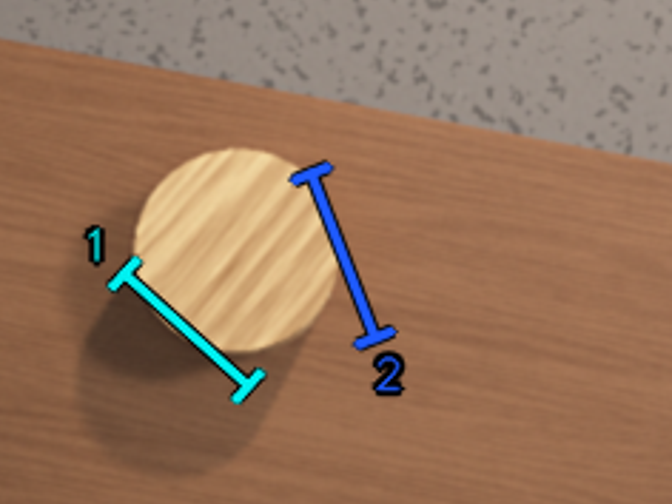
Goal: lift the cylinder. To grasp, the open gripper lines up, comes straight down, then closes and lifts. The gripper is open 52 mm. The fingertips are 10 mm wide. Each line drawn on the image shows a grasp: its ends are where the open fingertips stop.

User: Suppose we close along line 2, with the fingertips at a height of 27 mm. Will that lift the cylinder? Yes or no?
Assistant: No
